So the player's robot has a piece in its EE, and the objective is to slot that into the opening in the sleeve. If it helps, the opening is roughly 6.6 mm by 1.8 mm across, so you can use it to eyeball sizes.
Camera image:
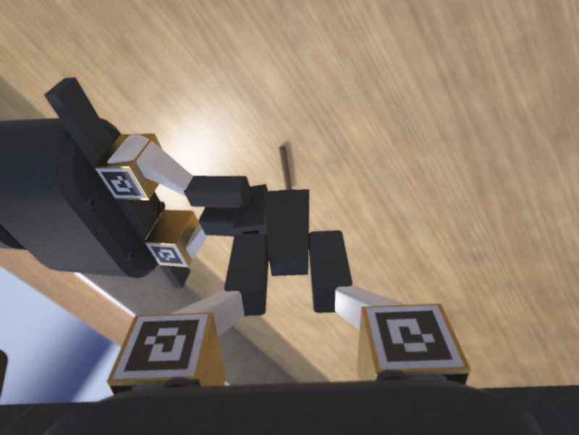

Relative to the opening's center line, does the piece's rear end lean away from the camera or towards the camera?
away

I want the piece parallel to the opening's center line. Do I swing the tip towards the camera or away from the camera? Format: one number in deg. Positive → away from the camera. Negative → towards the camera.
6

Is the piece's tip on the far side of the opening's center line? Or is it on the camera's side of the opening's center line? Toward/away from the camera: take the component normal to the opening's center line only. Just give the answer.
camera's side

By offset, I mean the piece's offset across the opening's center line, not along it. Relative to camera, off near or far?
Near

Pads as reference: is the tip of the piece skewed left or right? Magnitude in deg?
0 degrees

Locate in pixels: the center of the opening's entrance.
(251, 232)

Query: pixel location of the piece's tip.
(287, 190)

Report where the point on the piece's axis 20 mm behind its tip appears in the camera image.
(288, 237)

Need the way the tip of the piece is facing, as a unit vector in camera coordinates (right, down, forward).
[-0.02, -0.78, 0.63]

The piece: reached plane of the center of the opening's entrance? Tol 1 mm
yes

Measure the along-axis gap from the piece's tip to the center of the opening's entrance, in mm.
0
